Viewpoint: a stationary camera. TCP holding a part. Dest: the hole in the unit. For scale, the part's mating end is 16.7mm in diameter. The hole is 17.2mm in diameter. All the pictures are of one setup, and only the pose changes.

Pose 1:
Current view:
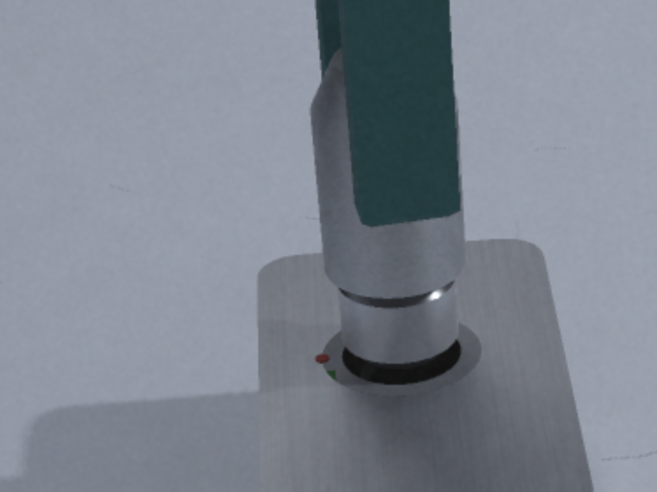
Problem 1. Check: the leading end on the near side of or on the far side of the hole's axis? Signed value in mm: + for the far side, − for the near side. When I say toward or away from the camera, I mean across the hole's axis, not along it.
0.0
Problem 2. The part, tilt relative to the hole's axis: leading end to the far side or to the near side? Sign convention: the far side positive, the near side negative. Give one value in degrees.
0
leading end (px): [401, 347]
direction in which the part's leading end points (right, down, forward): [0.05, 0.83, 0.56]

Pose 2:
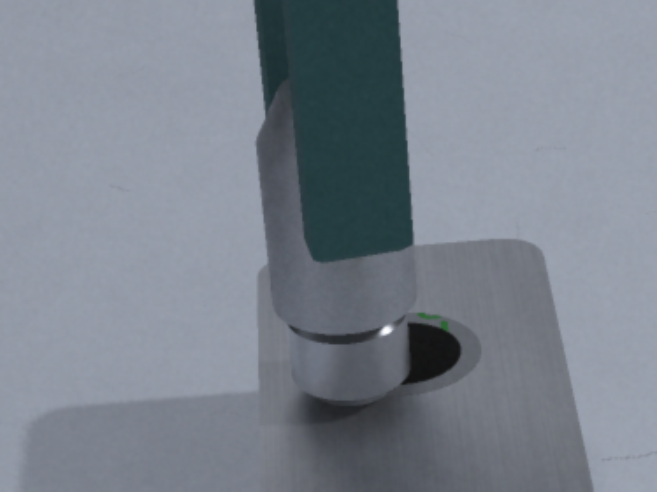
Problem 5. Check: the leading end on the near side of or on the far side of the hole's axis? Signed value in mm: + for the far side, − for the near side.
-9.1
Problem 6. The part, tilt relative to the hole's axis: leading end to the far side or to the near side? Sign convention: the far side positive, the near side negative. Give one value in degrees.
0
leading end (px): [352, 383]
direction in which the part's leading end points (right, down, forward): [0.05, 0.83, 0.56]

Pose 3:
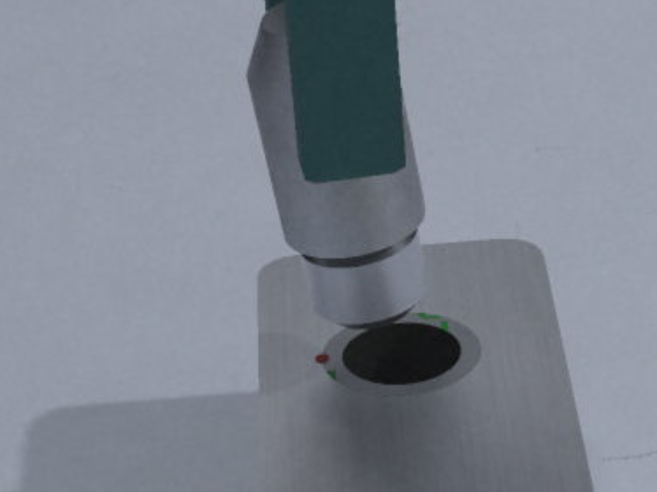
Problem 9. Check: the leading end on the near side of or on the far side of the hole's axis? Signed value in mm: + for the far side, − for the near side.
-1.5
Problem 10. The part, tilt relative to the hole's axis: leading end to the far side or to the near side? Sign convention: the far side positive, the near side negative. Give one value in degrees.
0
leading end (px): [373, 307]
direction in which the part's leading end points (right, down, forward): [0.17, 0.81, 0.56]

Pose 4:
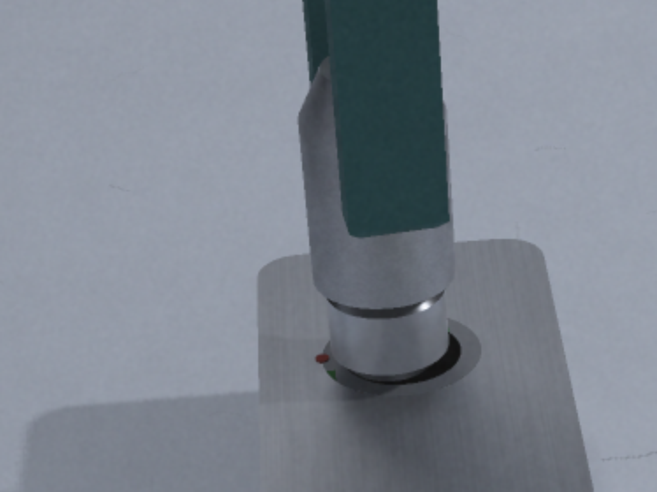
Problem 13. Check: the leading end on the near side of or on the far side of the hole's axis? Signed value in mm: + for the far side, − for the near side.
-3.8
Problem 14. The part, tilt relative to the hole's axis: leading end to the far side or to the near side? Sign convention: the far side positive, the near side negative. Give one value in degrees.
-1
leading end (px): [391, 360]
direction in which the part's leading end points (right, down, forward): [0.05, 0.83, 0.55]

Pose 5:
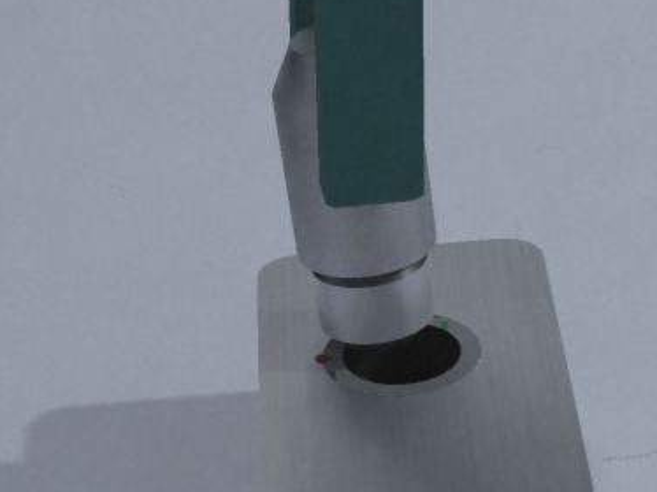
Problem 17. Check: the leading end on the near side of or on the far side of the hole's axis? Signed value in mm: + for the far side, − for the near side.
4.1
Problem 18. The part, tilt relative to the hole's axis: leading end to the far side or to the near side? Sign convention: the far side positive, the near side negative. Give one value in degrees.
-2
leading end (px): [379, 330]
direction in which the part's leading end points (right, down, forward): [0.11, 0.84, 0.52]

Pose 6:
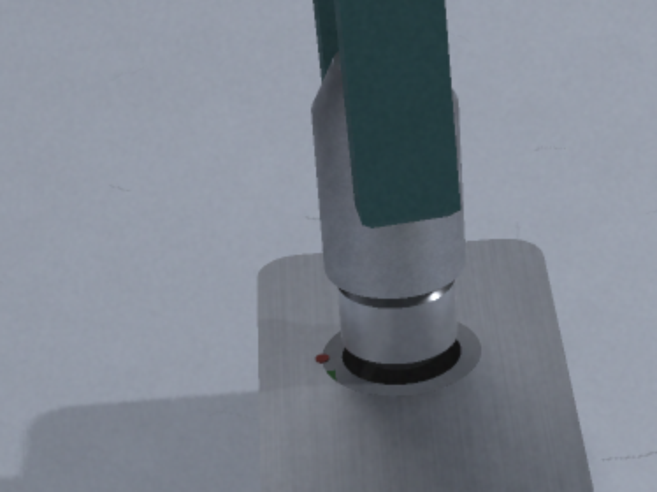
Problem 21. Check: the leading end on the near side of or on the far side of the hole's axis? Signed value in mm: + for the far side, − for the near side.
0.1
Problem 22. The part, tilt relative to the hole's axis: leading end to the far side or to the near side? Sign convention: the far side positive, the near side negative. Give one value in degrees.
0
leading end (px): [400, 348]
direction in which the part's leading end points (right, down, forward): [0.04, 0.83, 0.56]

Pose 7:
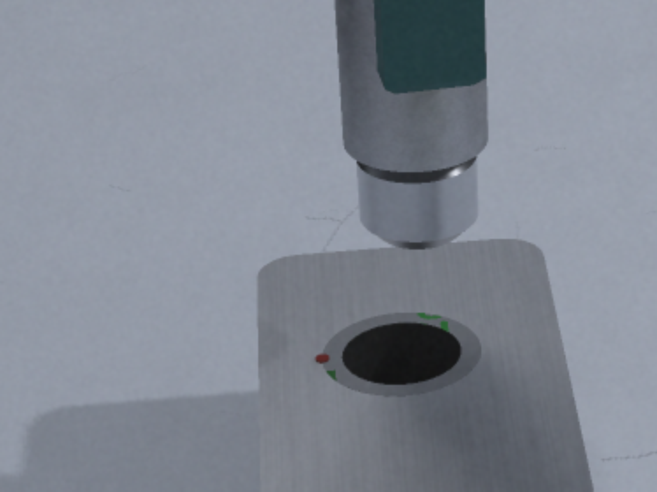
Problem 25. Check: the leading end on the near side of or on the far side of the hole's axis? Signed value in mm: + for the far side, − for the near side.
2.5
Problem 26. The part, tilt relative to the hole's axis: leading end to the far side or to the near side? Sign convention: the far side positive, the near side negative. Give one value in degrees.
0
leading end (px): [419, 229]
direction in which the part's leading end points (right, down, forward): [0.03, 0.83, 0.55]

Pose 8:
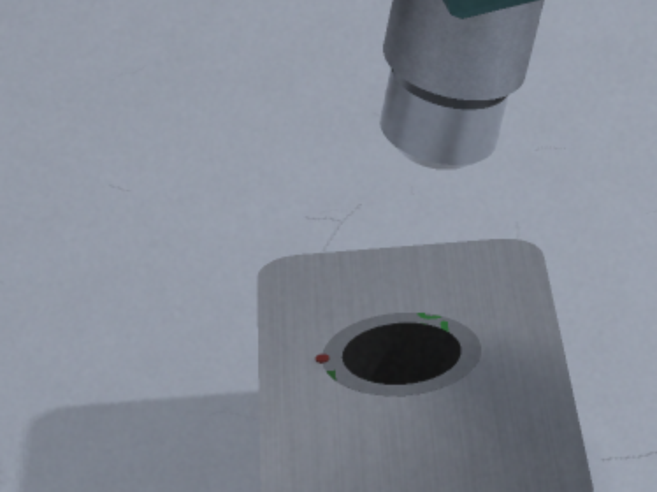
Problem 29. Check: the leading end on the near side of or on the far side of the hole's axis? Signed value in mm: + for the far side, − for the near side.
9.1
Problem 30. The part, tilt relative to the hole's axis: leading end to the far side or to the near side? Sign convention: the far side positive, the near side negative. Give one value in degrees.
6
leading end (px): [435, 146]
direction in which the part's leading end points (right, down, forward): [-0.19, 0.76, 0.62]
